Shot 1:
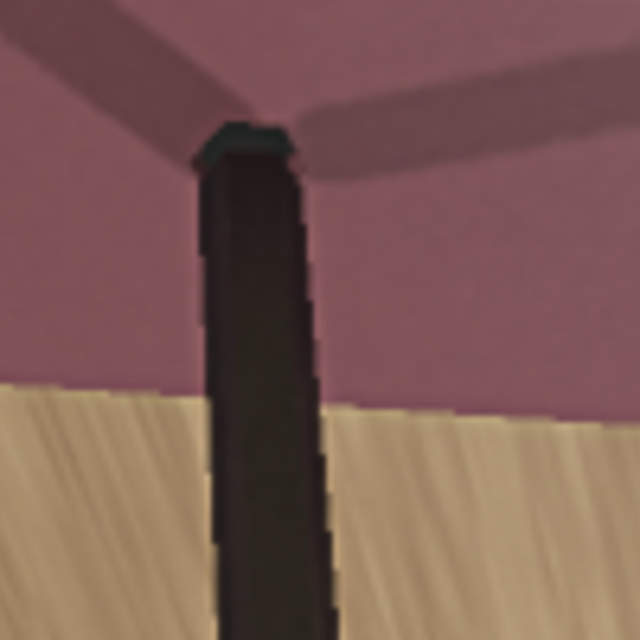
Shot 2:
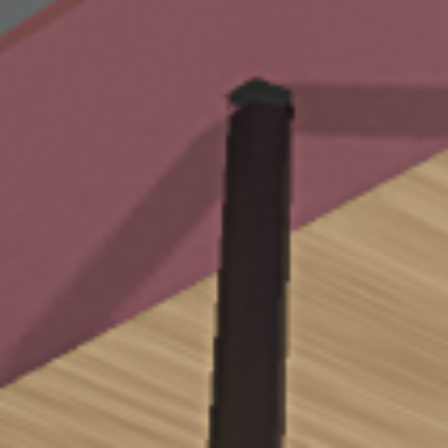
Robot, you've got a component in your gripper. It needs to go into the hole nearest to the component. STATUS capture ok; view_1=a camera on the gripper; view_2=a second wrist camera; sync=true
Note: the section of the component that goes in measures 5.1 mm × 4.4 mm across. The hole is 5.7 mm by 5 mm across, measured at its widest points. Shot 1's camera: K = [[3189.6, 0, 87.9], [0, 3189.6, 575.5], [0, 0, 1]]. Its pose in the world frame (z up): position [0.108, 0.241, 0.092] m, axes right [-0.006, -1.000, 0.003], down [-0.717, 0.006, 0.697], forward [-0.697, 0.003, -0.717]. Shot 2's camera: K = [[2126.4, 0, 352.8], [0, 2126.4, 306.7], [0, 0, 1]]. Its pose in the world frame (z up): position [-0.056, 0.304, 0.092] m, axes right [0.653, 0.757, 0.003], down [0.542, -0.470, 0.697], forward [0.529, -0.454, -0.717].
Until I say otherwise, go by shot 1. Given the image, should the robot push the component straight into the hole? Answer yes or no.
No. Roll the component 5° clockwise, as seen from its back end. Then slide it straight in.
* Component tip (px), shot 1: [249, 182]
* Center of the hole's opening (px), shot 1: [247, 165]
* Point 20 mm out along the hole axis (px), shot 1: [265, 441]
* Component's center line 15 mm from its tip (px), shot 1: [262, 387]
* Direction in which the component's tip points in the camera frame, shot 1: [0.00, -0.70, 0.72]
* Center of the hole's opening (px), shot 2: [260, 107]
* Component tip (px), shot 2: [260, 122]
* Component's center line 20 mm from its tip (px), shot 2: [252, 310]
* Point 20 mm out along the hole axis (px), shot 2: [251, 292]
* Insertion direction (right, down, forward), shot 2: [0.00, -0.70, 0.72]
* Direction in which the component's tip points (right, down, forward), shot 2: [0.00, -0.70, 0.72]
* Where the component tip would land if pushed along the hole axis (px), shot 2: [261, 108]
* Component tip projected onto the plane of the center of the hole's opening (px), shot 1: [248, 162]
